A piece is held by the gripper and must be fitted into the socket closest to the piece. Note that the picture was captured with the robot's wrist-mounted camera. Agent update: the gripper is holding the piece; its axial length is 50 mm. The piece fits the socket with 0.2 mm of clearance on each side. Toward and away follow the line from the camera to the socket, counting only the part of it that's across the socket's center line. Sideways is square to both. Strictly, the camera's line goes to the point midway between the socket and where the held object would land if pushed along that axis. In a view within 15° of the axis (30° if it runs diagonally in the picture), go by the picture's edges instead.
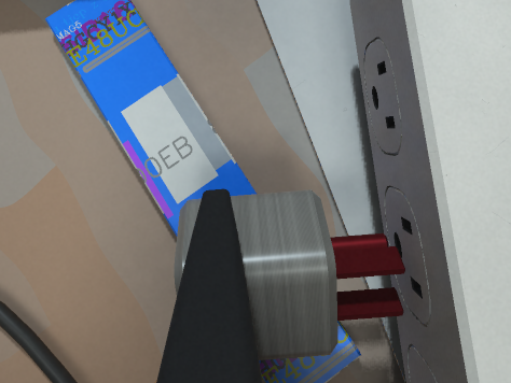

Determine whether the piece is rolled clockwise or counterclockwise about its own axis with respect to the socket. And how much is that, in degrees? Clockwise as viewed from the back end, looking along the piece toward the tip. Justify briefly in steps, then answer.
Across its tip, its midline runs from [384, 236] to [404, 292]
Matched to the socket, that would run from [385, 254] to [403, 271]
So it's rolled about 34° clockwise
Answer: Clockwise, 34 degrees

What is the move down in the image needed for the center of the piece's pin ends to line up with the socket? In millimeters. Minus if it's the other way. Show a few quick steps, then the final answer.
Tip at [393, 262], socket at [404, 250]
Gap along the axis ≈ 1.9 mm
Pushed straight in, it lands at [402, 261]
Its miss has a component of 10.6 px down in the image
Scale that way ≈ 4.81 px/mm
Offset = 10.6 / 4.81 = 2.2 mm
Answer: -2.2

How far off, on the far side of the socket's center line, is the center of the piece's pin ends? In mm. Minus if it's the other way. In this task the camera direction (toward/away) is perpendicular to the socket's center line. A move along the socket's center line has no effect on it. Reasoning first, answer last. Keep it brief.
Tip at [393, 262], socket at [404, 250]
Gap along the axis ≈ 1.9 mm
Pushed straight in, it lands at [402, 261]
Its miss has a component of 5.0 px away from the camera
Scale that way ≈ 1.0 px/mm
Offset = 5.0 / 1.0 = 5.0 mm
Answer: 5.0

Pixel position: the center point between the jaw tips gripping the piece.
[225, 264]

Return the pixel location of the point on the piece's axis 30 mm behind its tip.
[267, 272]

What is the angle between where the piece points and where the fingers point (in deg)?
90 degrees
